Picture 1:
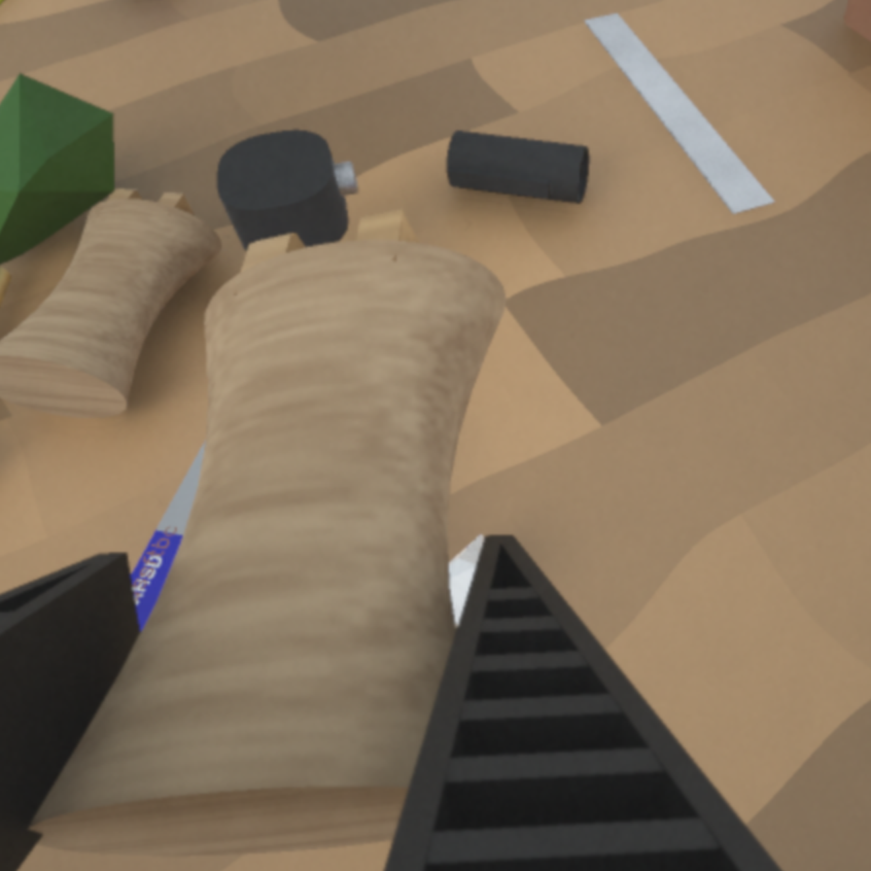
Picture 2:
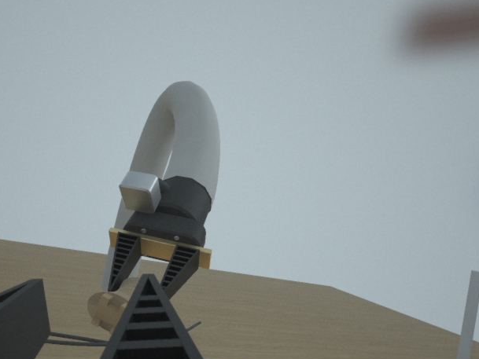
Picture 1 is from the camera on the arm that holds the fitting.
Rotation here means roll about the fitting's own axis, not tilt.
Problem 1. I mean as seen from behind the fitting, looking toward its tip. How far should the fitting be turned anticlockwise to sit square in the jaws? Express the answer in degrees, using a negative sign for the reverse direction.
-12

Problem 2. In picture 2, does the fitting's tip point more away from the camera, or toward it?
Toward

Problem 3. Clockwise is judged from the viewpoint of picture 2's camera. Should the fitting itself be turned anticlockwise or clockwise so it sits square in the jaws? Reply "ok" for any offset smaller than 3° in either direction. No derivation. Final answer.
Anticlockwise
